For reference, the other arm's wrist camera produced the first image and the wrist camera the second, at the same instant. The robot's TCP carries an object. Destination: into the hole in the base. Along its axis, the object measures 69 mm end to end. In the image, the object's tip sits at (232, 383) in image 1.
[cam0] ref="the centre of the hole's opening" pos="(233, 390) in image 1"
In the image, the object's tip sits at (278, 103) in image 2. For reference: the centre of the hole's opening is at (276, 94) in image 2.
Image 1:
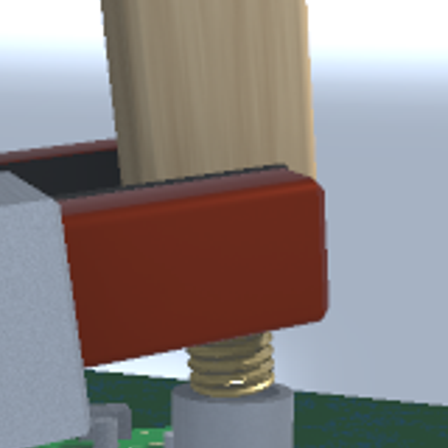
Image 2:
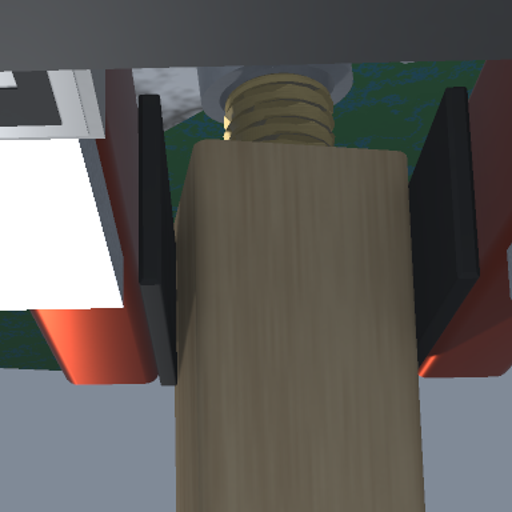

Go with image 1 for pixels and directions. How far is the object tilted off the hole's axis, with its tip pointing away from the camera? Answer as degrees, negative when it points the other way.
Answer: 9

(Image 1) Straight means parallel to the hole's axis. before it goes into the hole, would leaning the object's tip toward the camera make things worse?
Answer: no

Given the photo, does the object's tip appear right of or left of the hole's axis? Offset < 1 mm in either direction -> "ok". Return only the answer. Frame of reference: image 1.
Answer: ok

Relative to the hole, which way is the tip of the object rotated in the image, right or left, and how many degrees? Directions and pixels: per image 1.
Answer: Right, 5 degrees

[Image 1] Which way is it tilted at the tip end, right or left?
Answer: right
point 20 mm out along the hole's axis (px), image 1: (234, 279)
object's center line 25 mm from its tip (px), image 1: (220, 246)
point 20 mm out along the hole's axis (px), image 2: (293, 230)
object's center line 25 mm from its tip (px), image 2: (283, 266)
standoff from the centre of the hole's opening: 1.4 mm
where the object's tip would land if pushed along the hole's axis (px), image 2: (276, 93)
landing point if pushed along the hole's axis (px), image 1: (232, 390)

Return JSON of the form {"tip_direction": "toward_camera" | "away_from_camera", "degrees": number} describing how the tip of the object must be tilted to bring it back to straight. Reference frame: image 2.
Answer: {"tip_direction": "toward_camera", "degrees": 9}

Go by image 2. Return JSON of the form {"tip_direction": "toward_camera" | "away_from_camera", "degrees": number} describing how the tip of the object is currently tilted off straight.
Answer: {"tip_direction": "away_from_camera", "degrees": 9}
